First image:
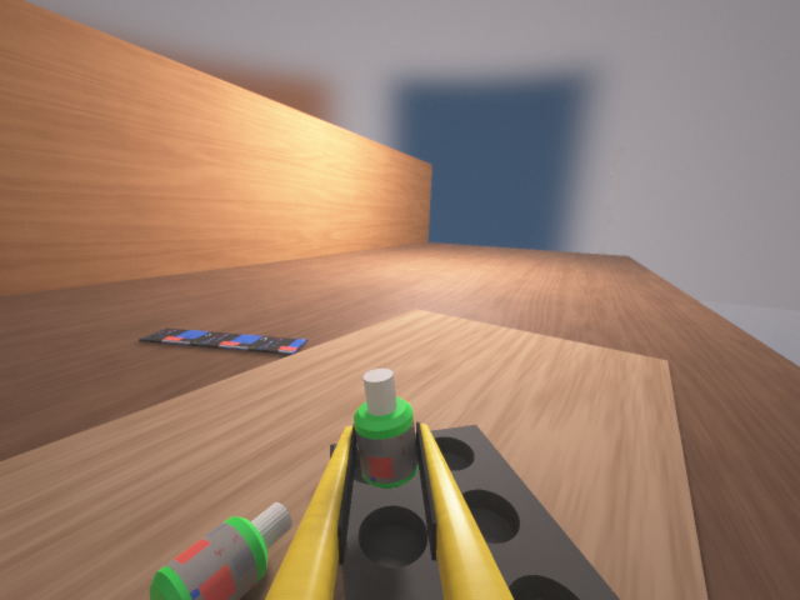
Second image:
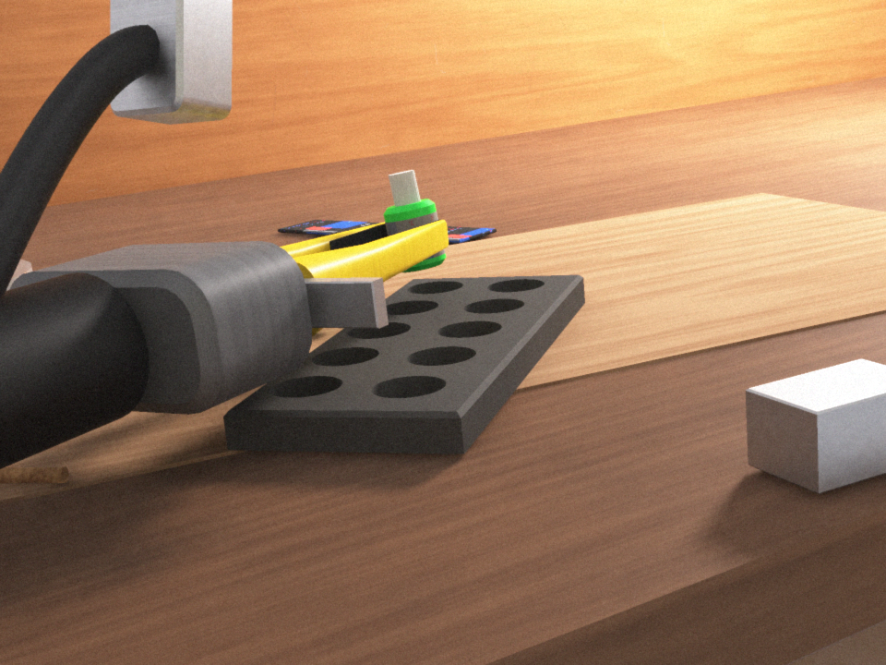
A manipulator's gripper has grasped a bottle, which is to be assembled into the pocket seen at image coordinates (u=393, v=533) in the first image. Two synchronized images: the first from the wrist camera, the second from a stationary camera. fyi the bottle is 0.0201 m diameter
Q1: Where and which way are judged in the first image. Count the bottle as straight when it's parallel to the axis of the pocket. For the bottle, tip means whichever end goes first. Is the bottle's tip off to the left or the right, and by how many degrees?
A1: The right, 8°

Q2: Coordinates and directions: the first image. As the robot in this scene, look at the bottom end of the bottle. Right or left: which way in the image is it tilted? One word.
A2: right

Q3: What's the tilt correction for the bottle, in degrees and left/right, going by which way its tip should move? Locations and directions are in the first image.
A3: 8° left

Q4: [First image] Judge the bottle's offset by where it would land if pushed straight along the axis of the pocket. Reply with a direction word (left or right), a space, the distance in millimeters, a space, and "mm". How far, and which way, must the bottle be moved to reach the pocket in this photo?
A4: right 2 mm

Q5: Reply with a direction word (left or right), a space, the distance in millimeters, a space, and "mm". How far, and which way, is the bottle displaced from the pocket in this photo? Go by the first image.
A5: left 2 mm

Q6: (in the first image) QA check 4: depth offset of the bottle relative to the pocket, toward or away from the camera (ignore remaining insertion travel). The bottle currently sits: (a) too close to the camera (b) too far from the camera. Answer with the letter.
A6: b

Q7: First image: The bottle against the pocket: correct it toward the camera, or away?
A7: toward the camera

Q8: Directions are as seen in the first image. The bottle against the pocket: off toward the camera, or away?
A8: away
